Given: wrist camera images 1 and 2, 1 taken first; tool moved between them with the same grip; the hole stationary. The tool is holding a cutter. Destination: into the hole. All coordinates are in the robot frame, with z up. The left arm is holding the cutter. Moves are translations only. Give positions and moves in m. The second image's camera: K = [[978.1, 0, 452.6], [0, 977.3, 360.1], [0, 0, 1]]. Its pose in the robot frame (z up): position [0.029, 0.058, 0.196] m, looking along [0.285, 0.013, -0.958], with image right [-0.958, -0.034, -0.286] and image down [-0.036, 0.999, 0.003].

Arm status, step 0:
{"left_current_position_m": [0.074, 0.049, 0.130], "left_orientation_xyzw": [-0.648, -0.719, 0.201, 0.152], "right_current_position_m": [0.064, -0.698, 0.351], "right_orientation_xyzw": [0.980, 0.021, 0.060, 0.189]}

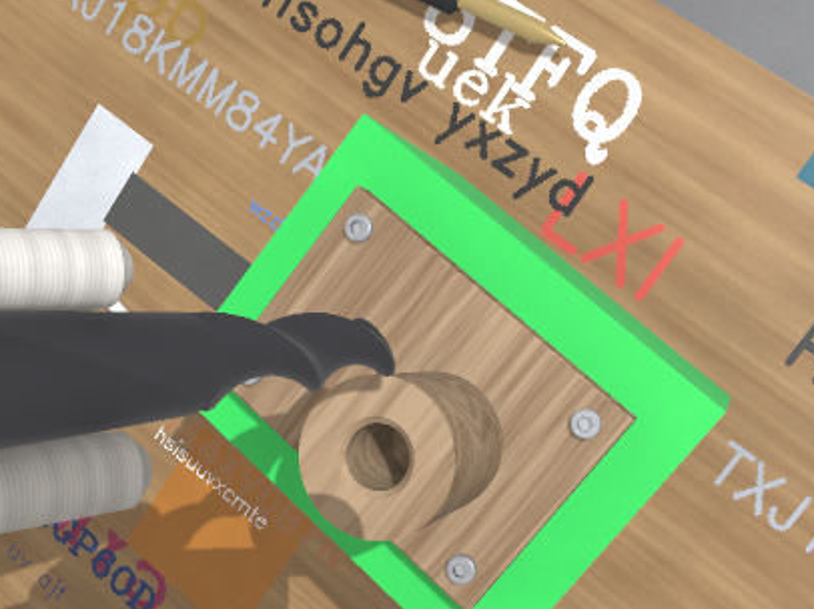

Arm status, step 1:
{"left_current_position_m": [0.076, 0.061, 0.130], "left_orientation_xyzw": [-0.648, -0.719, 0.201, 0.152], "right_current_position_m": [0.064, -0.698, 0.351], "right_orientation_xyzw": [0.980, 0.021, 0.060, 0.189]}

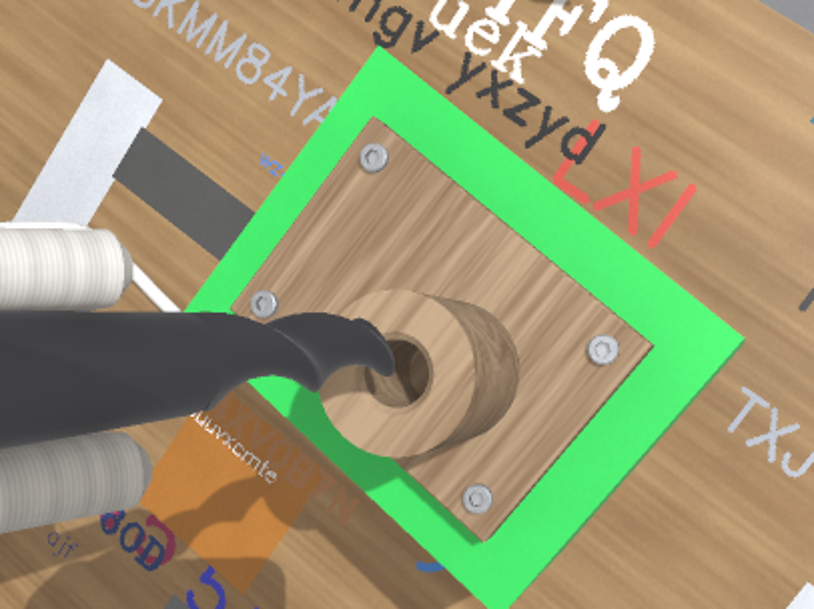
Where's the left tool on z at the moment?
0.130
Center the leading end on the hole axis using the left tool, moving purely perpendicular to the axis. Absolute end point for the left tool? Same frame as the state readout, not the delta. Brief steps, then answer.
Now at [0.076, 0.061, 0.130]
Move by [0.000, 0.004, 0.000]
x: 0.076 + 0.000 = 0.076
y: 0.061 + 0.004 = 0.065
z: 0.130 + 0.000 = 0.130
=> [0.076, 0.065, 0.130]
